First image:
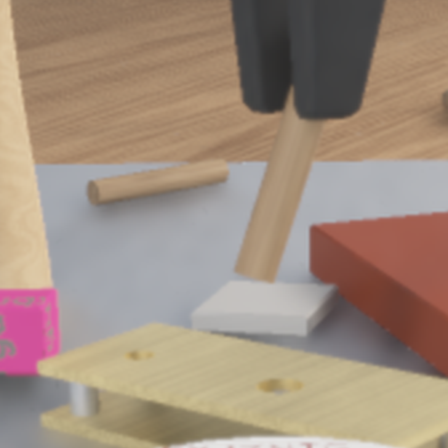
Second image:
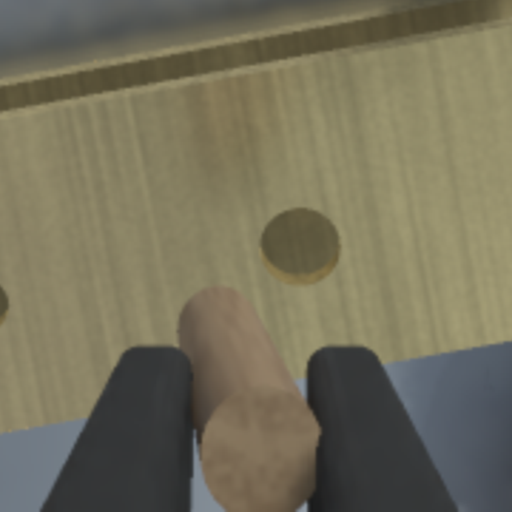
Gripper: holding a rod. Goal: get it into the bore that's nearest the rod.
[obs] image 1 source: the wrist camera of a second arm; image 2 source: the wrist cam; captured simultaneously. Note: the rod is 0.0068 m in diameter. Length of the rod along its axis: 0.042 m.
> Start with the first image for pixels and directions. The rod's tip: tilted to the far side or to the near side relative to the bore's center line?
near side
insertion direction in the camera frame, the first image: [0.06, 0.91, 0.40]
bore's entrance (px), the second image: (300, 247)
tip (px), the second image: (218, 330)
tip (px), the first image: (253, 277)
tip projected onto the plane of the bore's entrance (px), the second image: (221, 238)
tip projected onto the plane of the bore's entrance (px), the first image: (254, 375)
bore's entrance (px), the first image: (280, 385)
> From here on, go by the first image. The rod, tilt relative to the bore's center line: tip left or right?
left
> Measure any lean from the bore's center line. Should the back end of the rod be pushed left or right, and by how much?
Left, 18.5°
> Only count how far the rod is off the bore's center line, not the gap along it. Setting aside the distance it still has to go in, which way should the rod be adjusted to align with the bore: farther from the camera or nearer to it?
Nearer
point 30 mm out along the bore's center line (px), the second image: (314, 441)
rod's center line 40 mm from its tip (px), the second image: (259, 444)
